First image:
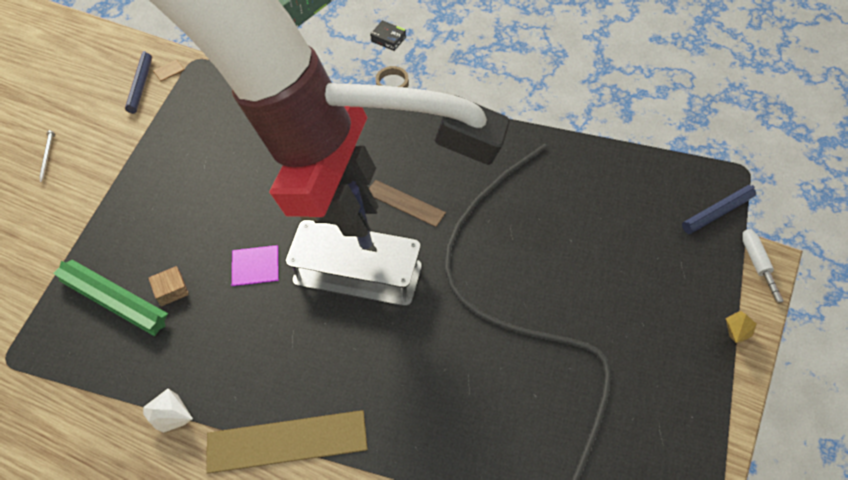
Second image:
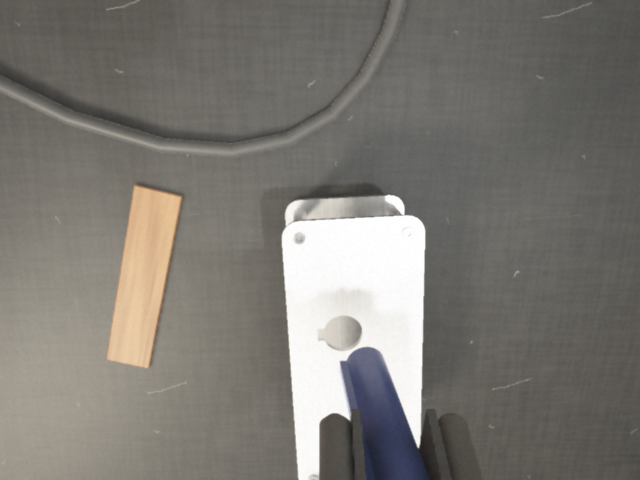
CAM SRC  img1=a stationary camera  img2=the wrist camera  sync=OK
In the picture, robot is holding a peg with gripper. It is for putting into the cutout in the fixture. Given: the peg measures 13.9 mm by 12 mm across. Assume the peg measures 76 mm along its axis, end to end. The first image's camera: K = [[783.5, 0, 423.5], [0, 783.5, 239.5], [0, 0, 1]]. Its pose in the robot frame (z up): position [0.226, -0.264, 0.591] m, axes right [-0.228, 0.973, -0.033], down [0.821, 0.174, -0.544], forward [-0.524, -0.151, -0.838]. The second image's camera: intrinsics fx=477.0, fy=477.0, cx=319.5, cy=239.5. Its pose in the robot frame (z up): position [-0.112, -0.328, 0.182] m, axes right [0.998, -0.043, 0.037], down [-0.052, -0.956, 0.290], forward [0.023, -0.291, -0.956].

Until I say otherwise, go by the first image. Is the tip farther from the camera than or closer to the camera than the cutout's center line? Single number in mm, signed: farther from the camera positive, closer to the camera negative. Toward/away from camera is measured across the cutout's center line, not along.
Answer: -4.7

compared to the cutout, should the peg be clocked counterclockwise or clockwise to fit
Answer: counterclockwise
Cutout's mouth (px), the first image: (369, 250)
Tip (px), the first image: (365, 242)
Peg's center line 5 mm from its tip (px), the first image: (364, 239)
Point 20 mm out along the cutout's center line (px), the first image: (367, 237)
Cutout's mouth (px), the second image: (343, 333)
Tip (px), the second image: (365, 363)
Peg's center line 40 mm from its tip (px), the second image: (396, 465)
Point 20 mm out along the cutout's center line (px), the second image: (348, 365)
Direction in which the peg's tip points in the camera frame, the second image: [-0.08, -0.32, 0.94]
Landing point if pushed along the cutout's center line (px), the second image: (357, 332)
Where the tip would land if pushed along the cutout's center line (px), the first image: (367, 255)
